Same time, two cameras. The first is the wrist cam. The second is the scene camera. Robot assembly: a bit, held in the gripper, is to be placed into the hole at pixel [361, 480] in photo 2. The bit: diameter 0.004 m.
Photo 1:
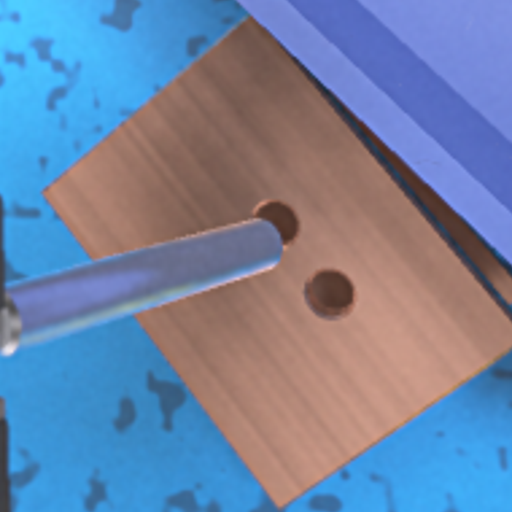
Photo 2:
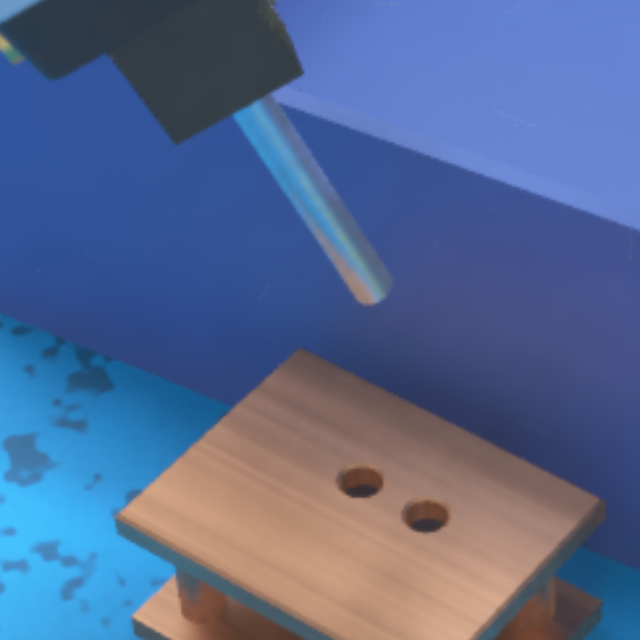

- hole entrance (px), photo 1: (274, 225)
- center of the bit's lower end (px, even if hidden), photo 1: (263, 243)
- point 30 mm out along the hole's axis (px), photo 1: (199, 306)
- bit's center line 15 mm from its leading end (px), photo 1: (140, 279)
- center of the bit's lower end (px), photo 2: (375, 290)
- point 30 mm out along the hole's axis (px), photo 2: (345, 258)
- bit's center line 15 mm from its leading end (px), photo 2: (308, 189)
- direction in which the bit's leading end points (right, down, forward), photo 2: [0.39, 0.54, 0.75]
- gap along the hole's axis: 22.4 mm
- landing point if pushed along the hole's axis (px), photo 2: (385, 452)
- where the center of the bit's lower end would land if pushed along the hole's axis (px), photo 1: (307, 194)

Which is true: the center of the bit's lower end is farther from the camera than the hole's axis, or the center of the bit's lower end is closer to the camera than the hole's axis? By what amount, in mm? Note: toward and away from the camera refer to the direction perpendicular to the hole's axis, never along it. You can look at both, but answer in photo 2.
3.7 mm farther

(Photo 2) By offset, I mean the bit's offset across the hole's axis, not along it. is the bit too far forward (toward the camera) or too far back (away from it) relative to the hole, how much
too far back, 3.7 mm

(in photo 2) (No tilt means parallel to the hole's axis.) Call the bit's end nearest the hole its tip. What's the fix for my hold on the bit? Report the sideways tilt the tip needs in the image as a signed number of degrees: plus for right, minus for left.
-22°

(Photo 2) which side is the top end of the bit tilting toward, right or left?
left

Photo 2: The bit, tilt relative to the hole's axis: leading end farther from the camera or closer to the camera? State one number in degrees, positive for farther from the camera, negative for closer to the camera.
4

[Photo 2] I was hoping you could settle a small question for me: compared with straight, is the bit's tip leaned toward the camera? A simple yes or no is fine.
No

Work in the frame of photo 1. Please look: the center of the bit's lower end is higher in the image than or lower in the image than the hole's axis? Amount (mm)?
3.2 mm higher

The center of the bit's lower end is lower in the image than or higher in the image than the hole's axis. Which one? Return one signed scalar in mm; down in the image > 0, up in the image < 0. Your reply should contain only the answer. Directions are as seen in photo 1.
-3.2
